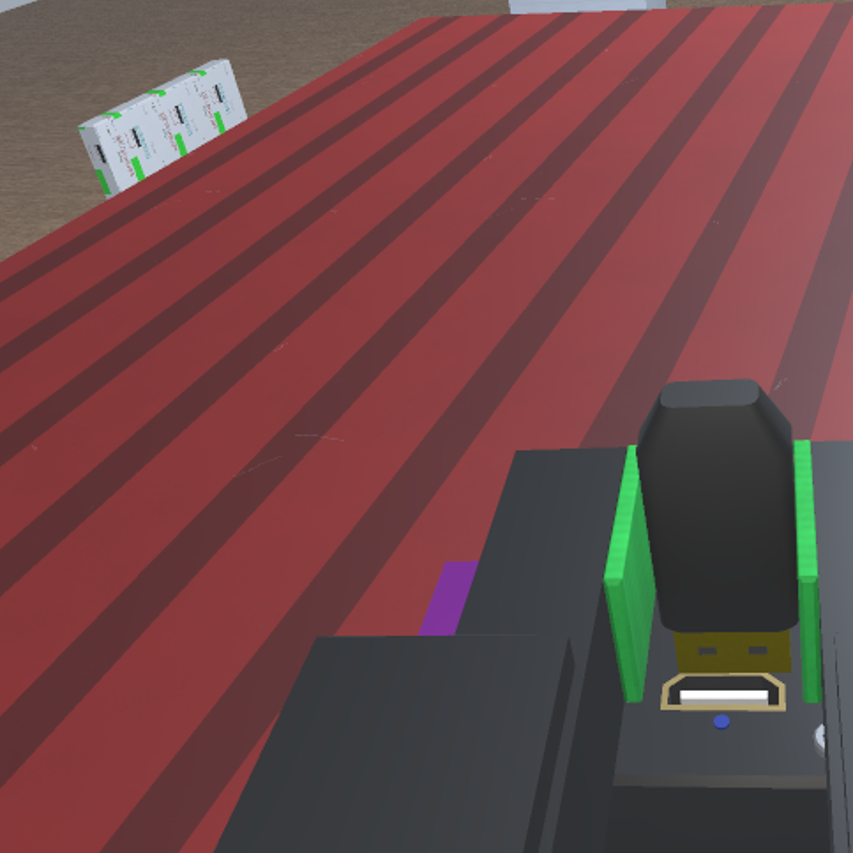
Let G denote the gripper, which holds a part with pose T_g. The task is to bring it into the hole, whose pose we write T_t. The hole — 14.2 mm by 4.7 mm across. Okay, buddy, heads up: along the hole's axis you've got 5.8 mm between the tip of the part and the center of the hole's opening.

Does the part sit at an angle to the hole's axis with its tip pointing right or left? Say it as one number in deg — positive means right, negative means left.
0
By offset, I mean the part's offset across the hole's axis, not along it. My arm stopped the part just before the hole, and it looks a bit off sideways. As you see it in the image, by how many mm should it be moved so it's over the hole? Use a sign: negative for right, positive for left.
+1.9 mm
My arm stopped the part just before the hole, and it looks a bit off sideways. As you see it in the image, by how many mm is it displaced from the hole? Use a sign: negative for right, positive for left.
-1.9 mm
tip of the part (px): [735, 660]
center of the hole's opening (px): [723, 690]
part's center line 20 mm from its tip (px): [723, 540]
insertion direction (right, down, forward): [0.11, 0.84, 0.53]
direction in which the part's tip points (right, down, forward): [0.11, 0.84, 0.52]
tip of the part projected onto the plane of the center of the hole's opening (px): [738, 691]
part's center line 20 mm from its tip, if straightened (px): [724, 540]
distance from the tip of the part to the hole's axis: 0.0020 m
